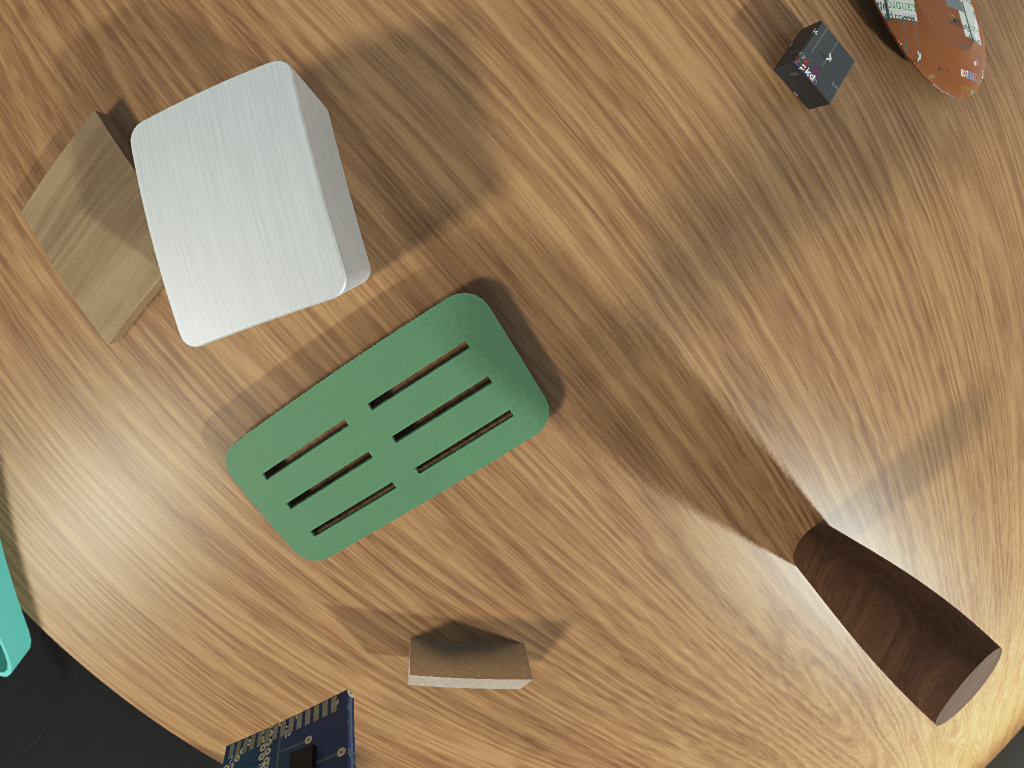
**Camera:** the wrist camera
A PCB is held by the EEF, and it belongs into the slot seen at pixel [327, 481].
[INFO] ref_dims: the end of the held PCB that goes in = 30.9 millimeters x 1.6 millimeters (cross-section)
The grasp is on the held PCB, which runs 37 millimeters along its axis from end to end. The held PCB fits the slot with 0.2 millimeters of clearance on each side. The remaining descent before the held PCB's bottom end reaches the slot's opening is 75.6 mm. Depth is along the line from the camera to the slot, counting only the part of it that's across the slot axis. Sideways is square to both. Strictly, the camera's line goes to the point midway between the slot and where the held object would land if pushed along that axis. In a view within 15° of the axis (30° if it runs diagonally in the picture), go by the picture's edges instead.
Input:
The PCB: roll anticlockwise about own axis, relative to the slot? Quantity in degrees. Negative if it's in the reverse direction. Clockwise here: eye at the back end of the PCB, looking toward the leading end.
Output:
-1
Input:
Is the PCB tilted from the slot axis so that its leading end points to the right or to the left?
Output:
left
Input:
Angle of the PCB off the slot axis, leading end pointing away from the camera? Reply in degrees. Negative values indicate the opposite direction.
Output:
6
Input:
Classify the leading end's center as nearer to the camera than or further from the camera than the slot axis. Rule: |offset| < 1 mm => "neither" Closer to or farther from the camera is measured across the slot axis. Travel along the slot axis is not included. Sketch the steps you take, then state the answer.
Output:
Leading end at (285, 722), slot at (327, 481)
Gap along the axis ≈ 75.6 mm
Pushed straight in, it lands at (341, 514)
Its miss has a component of 26.0 px further from the camera
Scale that way ≈ 2.91 px/mm
Offset = 26.0 / 2.91 = 8.9 mm
Answer: further
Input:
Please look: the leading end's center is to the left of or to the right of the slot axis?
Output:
right
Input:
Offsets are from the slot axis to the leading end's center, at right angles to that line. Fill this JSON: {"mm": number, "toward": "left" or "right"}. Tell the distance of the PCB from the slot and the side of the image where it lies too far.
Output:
{"mm": 7.0, "toward": "right"}
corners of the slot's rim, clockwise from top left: (286, 503), (368, 451), (372, 457), (290, 508)
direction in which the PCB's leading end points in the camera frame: [-0.26, -0.19, 0.95]
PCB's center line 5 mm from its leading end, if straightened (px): (280, 744)
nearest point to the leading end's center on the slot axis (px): (253, 682)
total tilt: 7°
